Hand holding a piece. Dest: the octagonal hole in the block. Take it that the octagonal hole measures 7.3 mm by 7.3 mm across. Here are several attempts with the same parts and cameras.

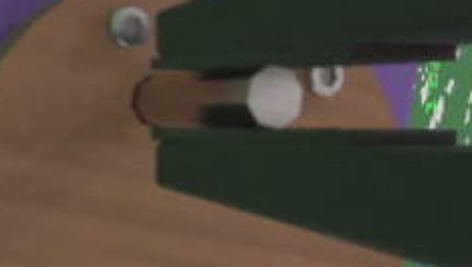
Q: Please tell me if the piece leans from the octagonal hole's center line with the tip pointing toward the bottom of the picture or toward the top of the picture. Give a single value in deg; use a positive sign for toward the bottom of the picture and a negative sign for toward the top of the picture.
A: 0
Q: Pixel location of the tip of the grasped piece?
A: x=161, y=100
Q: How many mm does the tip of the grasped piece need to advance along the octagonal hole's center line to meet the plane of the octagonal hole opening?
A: 2 mm

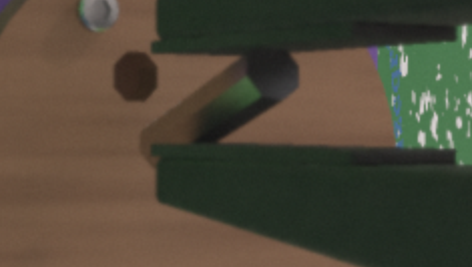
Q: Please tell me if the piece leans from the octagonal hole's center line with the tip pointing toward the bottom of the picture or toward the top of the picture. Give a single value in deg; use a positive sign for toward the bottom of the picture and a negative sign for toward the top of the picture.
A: 18
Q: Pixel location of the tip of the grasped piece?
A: x=162, y=146
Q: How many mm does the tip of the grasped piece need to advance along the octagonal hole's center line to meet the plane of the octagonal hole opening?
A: 7 mm

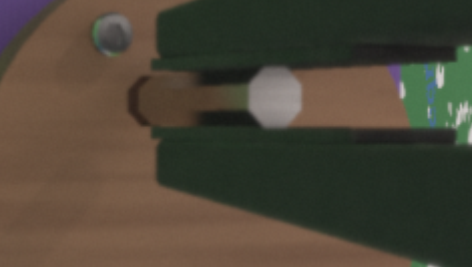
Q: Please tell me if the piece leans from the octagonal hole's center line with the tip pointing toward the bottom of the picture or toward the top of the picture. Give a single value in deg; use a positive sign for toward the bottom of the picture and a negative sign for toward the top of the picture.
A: 0
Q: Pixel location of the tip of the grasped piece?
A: x=161, y=100
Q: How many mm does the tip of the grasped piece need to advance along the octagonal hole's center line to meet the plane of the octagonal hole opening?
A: 4 mm

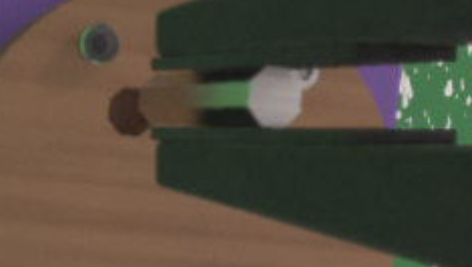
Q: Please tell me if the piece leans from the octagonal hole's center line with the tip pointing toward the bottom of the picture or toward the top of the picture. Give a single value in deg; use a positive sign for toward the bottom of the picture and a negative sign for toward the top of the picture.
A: 1
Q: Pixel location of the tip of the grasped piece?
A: x=161, y=100
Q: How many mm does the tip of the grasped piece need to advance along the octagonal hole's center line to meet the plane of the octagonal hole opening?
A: 12 mm

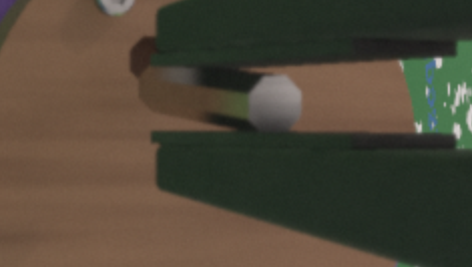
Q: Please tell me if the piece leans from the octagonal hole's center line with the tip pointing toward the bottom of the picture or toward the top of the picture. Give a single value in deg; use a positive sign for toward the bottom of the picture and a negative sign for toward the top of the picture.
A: -5
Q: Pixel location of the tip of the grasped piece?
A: x=161, y=86
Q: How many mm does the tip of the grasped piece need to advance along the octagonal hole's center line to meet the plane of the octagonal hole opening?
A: 7 mm

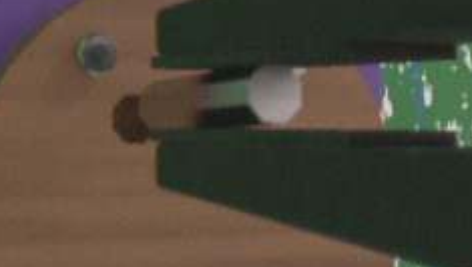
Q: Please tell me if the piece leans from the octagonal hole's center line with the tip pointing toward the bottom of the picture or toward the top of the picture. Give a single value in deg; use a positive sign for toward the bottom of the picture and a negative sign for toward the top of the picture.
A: 1
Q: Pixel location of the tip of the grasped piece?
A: x=161, y=107
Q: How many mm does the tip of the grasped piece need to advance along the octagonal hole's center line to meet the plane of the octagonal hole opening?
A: 9 mm

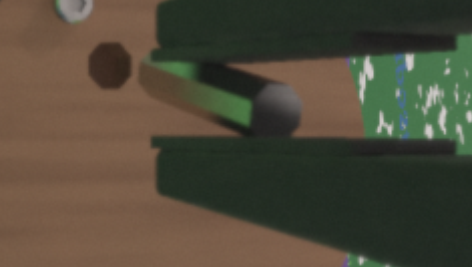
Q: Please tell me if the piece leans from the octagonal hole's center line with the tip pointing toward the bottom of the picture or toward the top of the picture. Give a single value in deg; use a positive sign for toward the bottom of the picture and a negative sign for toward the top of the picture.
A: -11
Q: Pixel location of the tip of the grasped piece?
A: x=161, y=72
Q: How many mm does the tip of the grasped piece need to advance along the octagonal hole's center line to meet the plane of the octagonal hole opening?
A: 19 mm

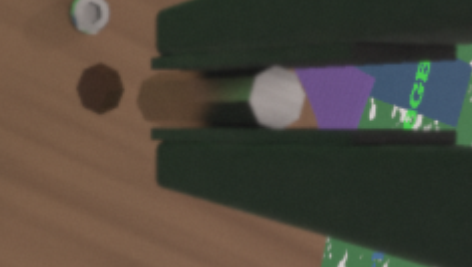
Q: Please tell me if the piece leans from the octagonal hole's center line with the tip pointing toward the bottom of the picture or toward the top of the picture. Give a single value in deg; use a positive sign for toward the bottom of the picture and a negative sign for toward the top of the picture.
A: -1
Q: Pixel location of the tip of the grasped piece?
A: x=160, y=99
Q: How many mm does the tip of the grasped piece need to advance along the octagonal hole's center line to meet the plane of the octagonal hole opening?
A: 13 mm
